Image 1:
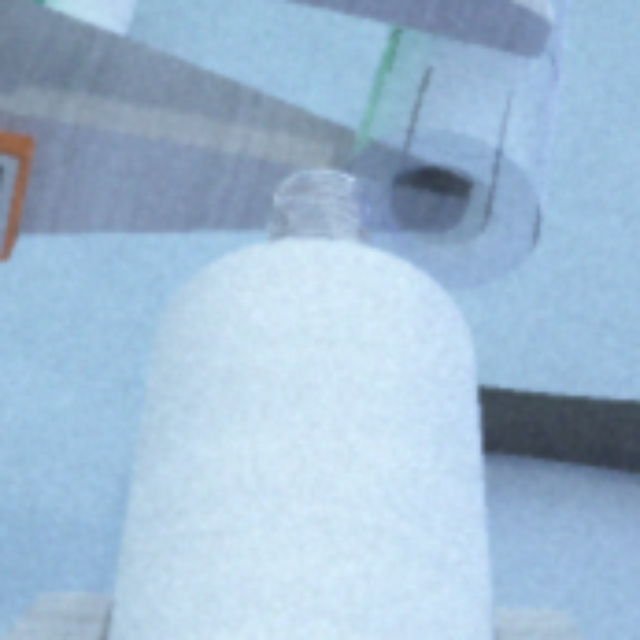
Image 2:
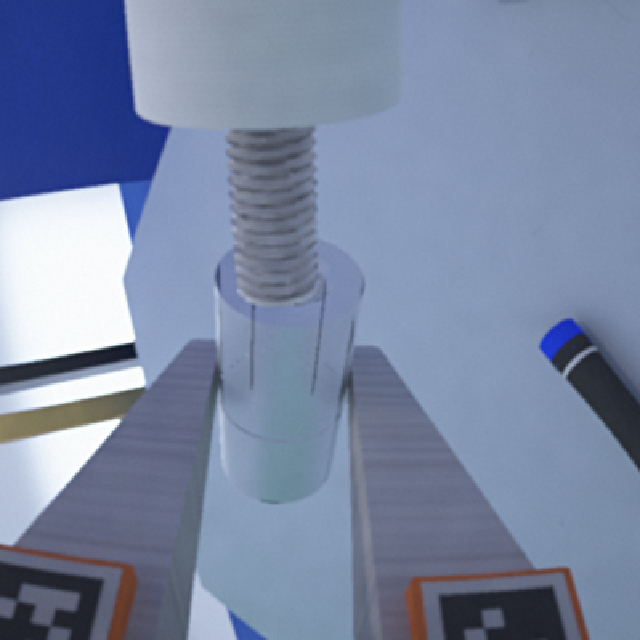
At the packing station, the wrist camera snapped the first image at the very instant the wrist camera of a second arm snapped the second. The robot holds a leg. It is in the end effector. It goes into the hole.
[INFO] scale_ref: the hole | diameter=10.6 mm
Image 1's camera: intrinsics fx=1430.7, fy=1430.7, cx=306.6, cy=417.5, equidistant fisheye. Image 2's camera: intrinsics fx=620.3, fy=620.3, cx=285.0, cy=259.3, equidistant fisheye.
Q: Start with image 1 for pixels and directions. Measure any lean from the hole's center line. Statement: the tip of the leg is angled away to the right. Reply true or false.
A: false
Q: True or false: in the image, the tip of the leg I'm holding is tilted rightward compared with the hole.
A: False
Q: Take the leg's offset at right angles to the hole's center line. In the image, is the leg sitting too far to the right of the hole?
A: No
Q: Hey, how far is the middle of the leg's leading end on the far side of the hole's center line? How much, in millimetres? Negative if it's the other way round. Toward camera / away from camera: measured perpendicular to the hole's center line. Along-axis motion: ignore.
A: -3
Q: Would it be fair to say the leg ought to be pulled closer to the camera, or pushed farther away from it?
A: pushed
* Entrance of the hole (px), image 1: (438, 213)
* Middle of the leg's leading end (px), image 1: (319, 207)
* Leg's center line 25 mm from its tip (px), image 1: (312, 381)
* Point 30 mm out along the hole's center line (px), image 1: (390, 421)
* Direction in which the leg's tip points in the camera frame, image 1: [0.03, -0.70, 0.71]
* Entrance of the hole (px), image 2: (290, 276)
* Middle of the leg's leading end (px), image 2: (277, 287)
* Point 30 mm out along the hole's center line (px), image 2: (303, 74)
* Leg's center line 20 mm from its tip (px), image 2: (269, 123)
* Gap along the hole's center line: 8 mm
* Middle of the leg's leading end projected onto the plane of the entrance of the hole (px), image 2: (275, 333)
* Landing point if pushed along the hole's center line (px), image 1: (334, 162)
